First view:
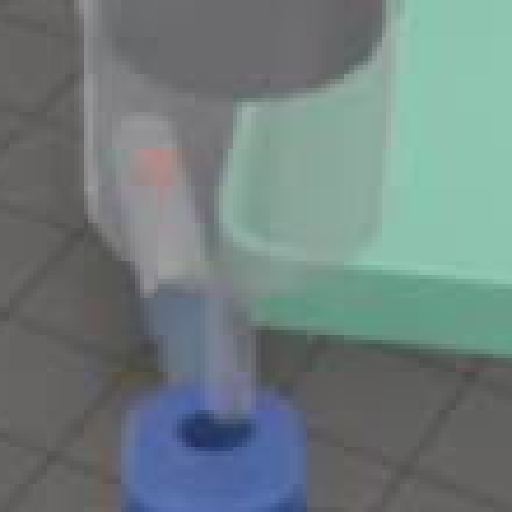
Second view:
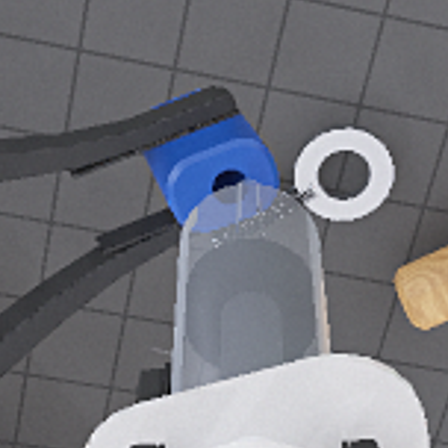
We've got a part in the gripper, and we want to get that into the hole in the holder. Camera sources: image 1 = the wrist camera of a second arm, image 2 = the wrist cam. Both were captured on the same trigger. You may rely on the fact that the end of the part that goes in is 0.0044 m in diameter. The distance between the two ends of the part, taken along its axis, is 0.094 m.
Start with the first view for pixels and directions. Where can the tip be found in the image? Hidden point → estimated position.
[228, 406]
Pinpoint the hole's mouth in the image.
[215, 430]
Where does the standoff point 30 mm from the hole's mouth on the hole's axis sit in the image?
[208, 72]
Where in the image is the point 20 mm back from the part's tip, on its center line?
[235, 211]
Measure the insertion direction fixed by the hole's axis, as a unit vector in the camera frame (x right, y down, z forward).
[0.01, 0.82, 0.57]
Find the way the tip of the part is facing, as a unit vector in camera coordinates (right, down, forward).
[-0.03, 0.67, 0.74]
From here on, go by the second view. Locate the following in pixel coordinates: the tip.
[248, 188]
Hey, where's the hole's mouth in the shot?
[230, 187]
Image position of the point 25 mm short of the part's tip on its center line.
[249, 258]
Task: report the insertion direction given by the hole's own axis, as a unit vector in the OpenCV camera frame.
[-0.23, -0.45, 0.86]
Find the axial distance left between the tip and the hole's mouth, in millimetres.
1 mm
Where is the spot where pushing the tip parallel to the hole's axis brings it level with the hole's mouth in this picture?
[247, 187]
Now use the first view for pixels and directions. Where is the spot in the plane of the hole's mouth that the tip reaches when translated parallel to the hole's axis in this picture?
[228, 412]
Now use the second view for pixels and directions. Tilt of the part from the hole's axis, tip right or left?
right
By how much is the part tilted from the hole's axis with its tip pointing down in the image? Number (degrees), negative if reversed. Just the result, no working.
-6
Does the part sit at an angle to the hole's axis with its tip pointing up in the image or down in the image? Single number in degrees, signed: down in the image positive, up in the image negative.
-6
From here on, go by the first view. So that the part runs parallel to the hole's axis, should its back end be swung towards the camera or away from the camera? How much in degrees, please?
away, 13 deg
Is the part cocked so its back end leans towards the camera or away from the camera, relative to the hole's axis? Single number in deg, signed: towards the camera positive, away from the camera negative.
13
